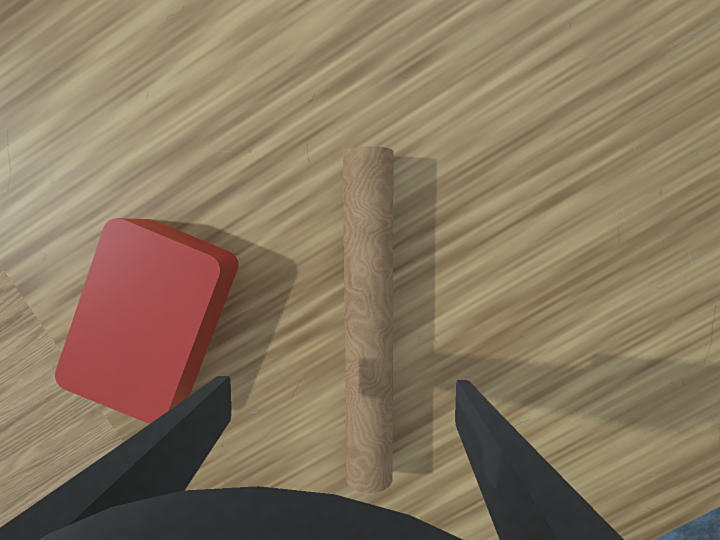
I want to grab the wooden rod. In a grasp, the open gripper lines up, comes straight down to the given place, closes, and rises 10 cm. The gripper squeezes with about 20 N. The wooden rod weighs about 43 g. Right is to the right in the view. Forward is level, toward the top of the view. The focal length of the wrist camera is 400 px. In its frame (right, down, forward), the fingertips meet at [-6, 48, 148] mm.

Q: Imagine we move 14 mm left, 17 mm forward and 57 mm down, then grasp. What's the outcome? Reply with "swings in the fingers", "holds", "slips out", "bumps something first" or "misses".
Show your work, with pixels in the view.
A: Open fingertips: [241, 317] and [404, 319]
Their height above the table: 5 mm
Way in: clear.
The fingers overlap it by 18 mm from their tips.
Width at the pads: 22 mm
Once gripped, the pads press on it head-on.
Weight: about 43 g
Center of mass: [368, 322], 0 mm horizontally from the middle of where it's gripped
The pads can hold that.
Answer: holds

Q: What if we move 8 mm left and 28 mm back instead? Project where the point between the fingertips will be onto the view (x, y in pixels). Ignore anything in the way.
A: [322, 468]

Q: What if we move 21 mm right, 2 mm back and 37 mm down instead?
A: [393, 369]

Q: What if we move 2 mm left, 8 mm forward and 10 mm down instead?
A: [338, 368]

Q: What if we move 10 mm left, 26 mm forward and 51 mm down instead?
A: [329, 302]

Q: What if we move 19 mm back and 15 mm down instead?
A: [345, 428]

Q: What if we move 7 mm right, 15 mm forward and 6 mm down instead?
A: [362, 354]

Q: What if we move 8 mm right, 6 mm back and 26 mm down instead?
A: [364, 387]
